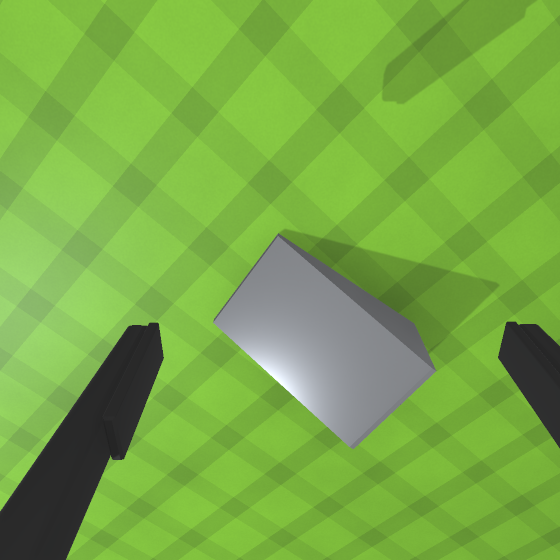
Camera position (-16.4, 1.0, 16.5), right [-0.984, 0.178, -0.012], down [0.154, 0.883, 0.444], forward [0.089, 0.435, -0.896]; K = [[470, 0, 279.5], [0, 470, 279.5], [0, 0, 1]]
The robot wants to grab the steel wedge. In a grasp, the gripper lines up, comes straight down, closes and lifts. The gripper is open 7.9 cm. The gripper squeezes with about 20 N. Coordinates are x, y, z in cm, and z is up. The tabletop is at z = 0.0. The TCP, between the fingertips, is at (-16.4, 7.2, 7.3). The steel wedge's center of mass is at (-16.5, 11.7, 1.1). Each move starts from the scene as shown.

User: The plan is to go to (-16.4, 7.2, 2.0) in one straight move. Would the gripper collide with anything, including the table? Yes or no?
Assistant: No

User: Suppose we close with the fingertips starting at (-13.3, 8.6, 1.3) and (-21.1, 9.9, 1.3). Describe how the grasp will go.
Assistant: It slips out of the fingers as they lift.

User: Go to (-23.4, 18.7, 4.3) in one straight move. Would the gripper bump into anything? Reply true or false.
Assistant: false
